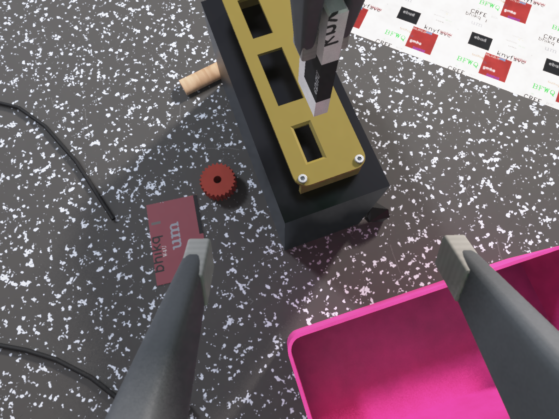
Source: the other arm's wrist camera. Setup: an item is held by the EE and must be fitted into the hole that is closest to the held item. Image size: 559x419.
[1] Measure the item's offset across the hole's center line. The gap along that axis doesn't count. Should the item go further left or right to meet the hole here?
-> right
